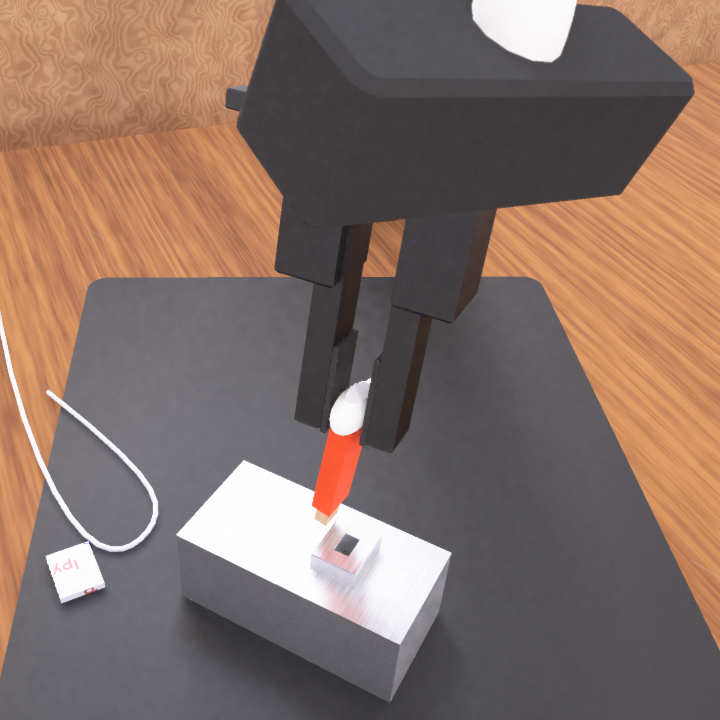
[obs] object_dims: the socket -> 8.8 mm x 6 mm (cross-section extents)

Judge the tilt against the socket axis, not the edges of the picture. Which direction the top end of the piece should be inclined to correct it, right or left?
It should be inclined to the left.

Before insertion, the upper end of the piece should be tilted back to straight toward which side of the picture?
Left

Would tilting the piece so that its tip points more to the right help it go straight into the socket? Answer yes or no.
yes

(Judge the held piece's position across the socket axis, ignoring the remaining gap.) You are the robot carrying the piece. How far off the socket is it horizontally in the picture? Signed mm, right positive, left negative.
-8.6 mm

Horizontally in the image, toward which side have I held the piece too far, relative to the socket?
The left.

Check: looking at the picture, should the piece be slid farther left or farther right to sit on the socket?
Farther right

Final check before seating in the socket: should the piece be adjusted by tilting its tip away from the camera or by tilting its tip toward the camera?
It should be adjusted by tilting its tip 3° toward the camera.

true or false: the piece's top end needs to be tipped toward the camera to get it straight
false

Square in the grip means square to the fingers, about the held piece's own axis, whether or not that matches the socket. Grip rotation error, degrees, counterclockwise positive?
-9°

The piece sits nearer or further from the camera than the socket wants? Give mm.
Further, 9.9 mm.

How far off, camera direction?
9.9 mm too far from the camera.
